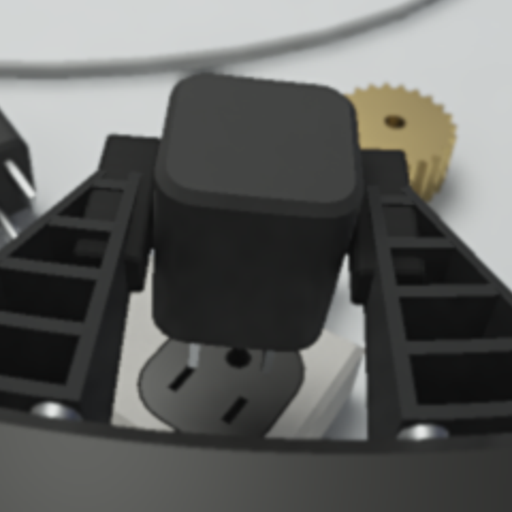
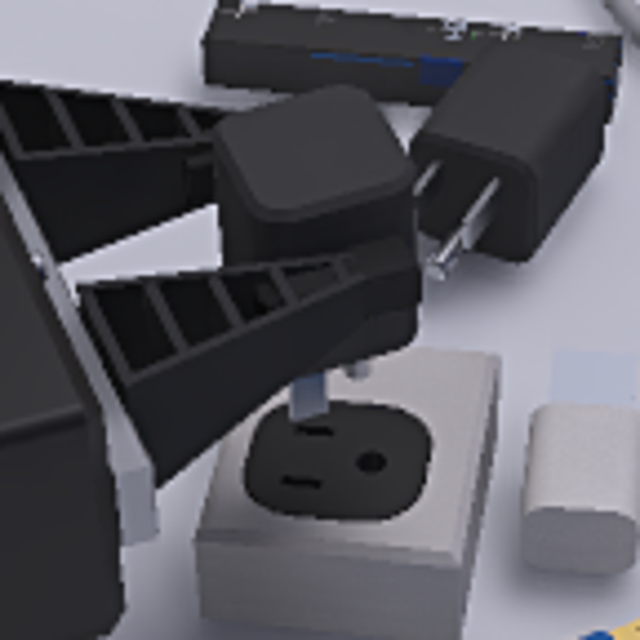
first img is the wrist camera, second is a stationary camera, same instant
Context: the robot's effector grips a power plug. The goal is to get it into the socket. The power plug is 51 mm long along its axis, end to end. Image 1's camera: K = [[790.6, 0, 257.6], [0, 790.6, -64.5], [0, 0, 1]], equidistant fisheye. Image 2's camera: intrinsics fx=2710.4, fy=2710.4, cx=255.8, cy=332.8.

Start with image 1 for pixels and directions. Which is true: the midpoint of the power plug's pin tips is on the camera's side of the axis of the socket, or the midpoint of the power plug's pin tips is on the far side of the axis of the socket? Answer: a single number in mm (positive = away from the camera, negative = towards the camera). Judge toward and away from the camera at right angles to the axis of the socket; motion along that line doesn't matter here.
-2.1

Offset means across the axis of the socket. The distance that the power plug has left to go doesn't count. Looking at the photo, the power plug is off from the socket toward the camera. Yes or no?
Yes

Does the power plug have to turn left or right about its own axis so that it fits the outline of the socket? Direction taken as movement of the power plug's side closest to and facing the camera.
left

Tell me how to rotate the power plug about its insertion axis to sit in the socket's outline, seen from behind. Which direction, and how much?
Clockwise, 30 degrees

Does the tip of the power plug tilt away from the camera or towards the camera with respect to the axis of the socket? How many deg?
1° away

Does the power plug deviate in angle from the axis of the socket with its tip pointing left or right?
left

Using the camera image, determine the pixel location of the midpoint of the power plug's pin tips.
[231, 333]

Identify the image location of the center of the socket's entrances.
[222, 377]

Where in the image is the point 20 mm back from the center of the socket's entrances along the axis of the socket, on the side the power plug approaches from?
[226, 323]

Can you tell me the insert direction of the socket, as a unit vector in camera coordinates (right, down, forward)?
[-0.07, 0.88, 0.46]

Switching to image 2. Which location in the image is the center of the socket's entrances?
[337, 459]

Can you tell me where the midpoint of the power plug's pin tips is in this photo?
[324, 381]

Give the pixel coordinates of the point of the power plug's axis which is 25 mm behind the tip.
[318, 271]

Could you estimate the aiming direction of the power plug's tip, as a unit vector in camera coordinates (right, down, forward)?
[0.06, 0.72, 0.70]

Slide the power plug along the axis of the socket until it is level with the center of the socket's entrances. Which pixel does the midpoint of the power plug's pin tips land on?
[328, 466]

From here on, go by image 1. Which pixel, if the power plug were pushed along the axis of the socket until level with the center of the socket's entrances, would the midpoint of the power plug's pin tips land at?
[227, 385]

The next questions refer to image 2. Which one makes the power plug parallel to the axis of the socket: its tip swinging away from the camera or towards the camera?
towards

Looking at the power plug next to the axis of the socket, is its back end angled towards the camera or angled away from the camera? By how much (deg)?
2° towards
